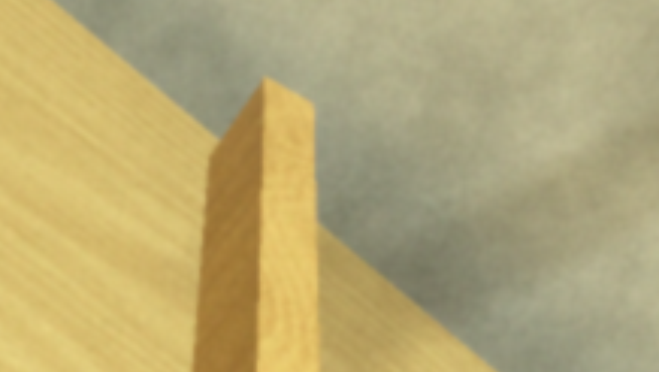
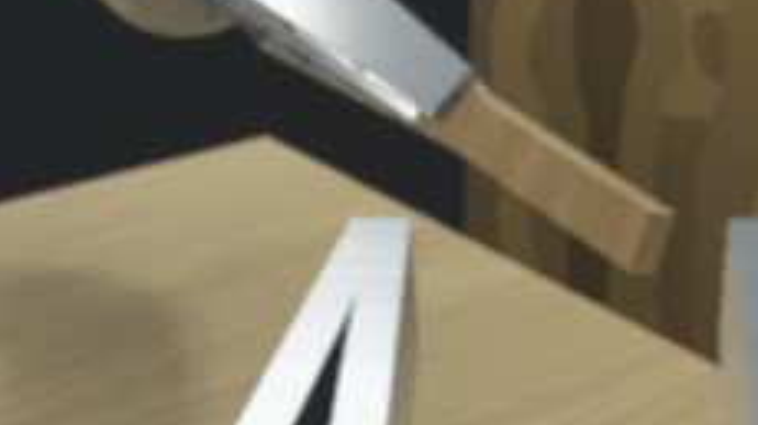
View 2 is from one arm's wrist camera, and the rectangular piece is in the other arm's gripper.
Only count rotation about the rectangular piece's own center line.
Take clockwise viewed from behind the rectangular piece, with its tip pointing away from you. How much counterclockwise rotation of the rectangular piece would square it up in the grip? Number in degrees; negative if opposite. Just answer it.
32
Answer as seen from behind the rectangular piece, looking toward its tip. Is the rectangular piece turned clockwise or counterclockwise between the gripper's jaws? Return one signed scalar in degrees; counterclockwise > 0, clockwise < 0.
-32
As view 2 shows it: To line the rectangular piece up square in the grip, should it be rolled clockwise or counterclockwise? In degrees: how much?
clockwise, 32 degrees
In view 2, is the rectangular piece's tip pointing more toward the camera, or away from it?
toward
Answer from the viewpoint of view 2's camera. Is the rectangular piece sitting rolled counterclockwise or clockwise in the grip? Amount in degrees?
counterclockwise, 32 degrees
